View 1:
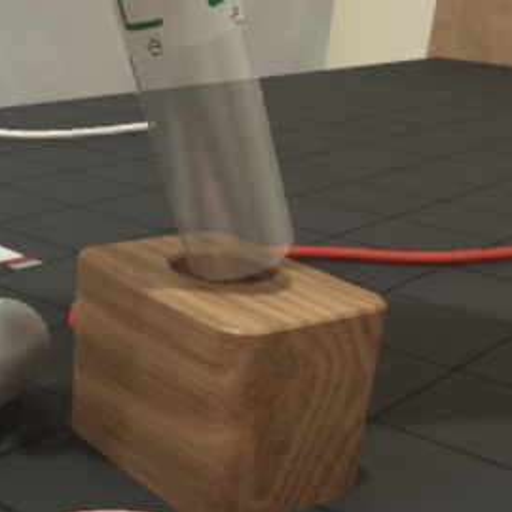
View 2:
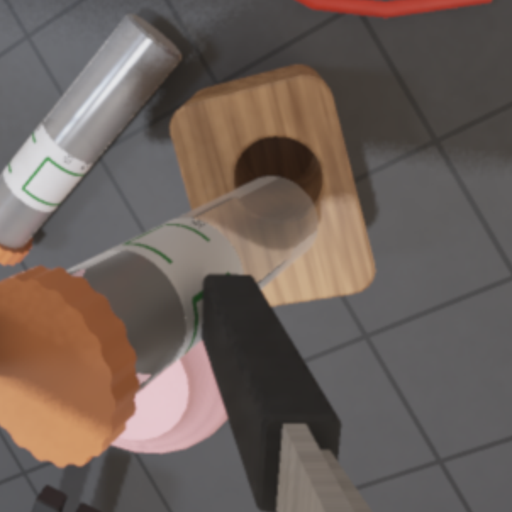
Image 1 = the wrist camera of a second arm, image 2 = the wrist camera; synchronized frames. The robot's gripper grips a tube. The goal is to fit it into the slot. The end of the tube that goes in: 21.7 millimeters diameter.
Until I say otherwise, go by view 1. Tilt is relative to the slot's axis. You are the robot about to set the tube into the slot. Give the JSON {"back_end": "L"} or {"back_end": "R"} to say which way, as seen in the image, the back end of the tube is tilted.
{"back_end": "L"}

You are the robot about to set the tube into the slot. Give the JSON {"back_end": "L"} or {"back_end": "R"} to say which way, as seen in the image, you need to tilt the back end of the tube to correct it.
{"back_end": "R"}

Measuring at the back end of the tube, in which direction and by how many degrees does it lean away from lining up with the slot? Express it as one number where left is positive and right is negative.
+19°

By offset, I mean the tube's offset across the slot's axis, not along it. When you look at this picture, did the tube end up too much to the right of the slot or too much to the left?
right

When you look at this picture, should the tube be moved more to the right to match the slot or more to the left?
left

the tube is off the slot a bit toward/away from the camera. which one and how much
toward, 8 mm

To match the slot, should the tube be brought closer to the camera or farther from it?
Farther

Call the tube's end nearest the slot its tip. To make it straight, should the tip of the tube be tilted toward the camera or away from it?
The tip should be tilted 8° toward the camera.

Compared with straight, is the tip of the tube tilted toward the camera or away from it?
The tip is tilted 8° away from the camera.

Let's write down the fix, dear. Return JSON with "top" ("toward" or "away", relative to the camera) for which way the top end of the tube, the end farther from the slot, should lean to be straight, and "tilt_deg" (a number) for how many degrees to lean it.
{"top": "away", "tilt_deg": 8}
